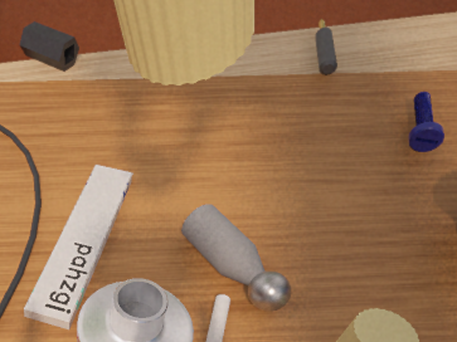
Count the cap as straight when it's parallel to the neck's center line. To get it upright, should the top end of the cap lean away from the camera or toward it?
away

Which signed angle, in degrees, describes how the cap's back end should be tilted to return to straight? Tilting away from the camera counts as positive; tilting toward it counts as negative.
+15°

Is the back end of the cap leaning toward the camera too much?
Yes

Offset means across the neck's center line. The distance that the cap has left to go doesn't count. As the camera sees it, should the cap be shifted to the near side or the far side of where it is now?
the near side

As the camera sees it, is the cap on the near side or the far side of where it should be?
the far side

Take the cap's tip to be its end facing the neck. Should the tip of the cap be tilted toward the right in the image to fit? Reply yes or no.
no

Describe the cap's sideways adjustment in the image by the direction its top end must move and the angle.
Right, 15°
